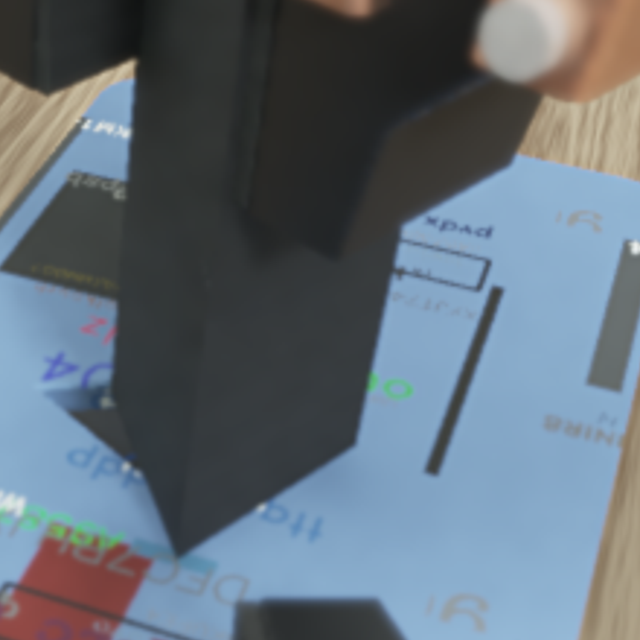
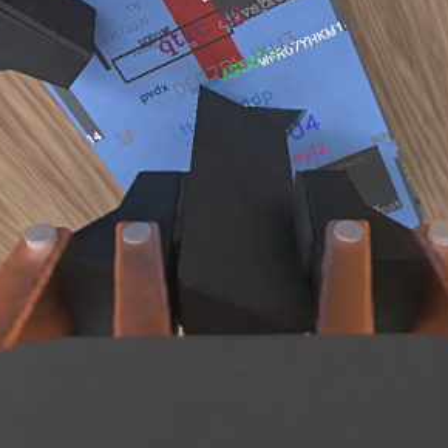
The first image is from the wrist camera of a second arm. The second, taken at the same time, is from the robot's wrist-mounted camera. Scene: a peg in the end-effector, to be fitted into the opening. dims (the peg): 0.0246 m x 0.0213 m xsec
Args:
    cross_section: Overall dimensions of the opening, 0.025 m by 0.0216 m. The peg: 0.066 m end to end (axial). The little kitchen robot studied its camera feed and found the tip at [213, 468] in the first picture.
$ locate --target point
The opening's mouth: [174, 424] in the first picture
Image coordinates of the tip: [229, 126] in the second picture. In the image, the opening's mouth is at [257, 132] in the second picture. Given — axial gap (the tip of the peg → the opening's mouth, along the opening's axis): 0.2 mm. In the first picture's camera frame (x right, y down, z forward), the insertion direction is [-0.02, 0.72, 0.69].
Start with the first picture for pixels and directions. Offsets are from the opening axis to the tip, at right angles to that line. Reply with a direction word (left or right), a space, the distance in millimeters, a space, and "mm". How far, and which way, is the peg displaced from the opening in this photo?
right 4.2 mm
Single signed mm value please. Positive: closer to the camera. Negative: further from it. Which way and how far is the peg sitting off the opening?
6.2
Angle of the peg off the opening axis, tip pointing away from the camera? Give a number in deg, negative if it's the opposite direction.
-0.4
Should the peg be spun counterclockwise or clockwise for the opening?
Counterclockwise
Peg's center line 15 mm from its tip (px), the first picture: [231, 338]
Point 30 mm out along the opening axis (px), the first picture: [205, 148]
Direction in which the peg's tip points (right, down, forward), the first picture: [-0.02, 0.73, 0.69]
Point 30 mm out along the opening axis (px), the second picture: [261, 203]
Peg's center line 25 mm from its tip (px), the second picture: [229, 183]
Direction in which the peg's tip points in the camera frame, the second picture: [-0.02, -0.55, 0.84]
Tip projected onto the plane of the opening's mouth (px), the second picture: [229, 125]
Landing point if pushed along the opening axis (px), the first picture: [213, 470]
